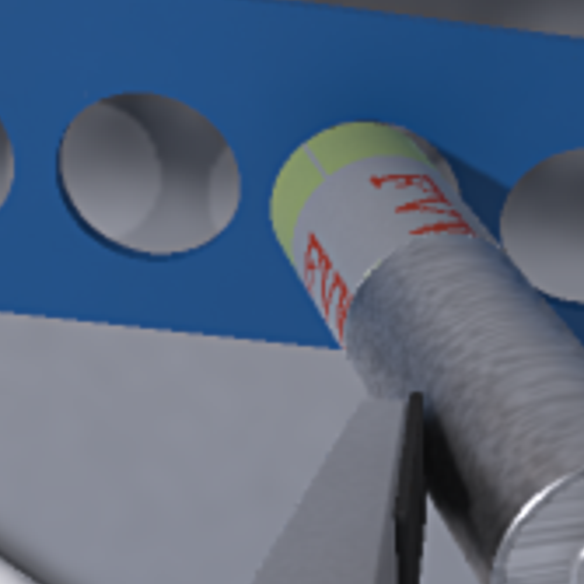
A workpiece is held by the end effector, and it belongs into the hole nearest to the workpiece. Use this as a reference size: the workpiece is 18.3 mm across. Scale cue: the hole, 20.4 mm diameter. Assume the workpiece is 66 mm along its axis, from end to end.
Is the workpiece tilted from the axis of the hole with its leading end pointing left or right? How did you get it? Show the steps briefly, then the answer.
Leading end at (352, 199)
50 mm back along its center line: (528, 450)
If it were straight, that would be at (294, 444)
The difference has a component of 231.9 px right
At about 12.16 px/mm, that's 231.9 / 12.16 = 19.1 mm
Its tail end leans asin(19.1 / 50) = 22° that way, so its leading end points left
So: left
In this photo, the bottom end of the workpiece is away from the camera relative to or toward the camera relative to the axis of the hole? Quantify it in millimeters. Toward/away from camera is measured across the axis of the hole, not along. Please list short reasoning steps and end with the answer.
Leading end at (352, 199), hole at (370, 206)
Gap along the axis ≈ 5.5 mm
Pushed straight in, it lands at (357, 180)
Its miss has a component of 22.0 px toward the camera
Scale that way ≈ 8.18 px/mm
Offset = 22.0 / 8.18 = 2.7 mm
So: 2.7 mm toward
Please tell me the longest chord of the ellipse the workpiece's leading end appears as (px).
168
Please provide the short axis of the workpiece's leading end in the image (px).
145
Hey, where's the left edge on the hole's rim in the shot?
(281, 185)
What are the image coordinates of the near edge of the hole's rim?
(389, 123)
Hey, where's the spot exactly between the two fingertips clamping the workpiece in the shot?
(555, 450)
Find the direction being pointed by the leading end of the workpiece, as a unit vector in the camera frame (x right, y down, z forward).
[-0.40, -0.50, 0.77]
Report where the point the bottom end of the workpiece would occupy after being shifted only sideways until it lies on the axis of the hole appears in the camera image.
(366, 225)
